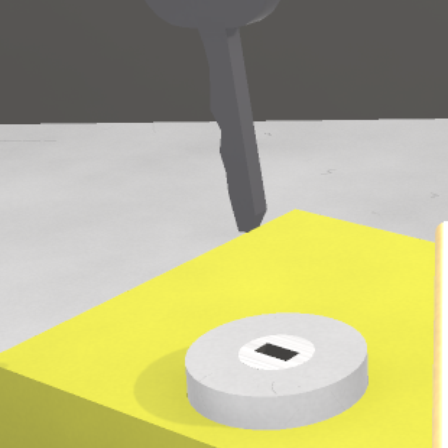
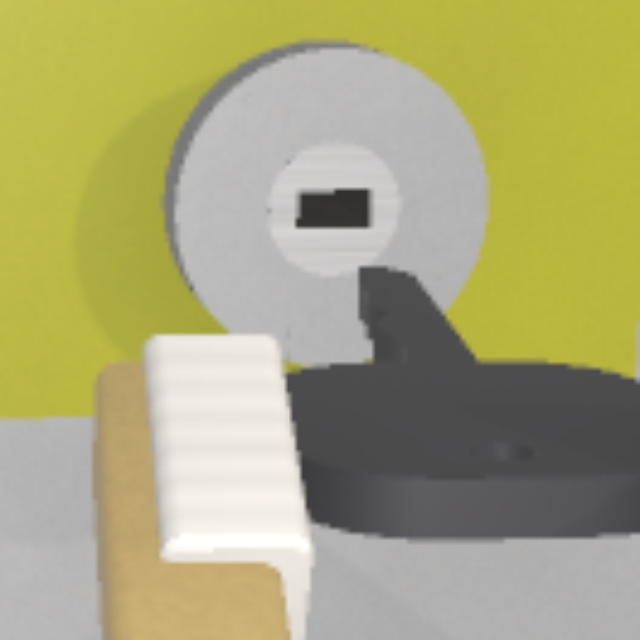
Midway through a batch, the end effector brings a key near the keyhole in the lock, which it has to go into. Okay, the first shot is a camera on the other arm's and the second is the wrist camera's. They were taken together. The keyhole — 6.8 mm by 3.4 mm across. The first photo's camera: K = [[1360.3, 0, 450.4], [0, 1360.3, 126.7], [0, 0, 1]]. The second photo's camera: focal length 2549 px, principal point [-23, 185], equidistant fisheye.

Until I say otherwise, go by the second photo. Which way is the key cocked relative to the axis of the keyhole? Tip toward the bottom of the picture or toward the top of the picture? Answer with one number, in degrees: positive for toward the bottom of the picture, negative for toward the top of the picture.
-1

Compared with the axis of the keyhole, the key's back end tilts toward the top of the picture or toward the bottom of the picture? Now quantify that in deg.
1° down

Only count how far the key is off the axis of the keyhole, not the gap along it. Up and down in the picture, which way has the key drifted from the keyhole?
Down

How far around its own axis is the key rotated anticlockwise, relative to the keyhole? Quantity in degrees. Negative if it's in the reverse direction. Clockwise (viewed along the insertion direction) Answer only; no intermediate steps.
0

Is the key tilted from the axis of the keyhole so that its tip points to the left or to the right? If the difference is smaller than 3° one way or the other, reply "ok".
right

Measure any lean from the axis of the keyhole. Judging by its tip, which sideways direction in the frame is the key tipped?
Right
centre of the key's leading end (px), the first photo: [249, 229]
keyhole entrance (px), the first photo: [276, 352]
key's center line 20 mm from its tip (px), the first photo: [228, 104]
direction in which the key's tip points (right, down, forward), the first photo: [0.11, 0.96, 0.26]
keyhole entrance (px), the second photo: [334, 209]
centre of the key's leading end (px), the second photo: [369, 282]
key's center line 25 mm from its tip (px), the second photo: [421, 361]
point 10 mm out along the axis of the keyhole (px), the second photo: [362, 229]
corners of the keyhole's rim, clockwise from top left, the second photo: [297, 190], [371, 189], [370, 227], [296, 228]
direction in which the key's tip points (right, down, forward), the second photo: [0.00, -0.19, 0.98]
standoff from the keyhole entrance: 21.4 mm
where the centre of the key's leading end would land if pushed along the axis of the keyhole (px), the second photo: [308, 233]
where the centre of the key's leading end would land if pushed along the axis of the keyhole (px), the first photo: [256, 353]

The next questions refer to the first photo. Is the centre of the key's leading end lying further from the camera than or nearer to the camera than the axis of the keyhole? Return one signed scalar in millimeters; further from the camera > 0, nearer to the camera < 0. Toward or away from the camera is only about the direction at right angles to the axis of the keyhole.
0.0

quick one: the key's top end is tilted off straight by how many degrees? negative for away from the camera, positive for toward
-3°

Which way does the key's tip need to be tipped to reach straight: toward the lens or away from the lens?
Away from the lens, by 3°.
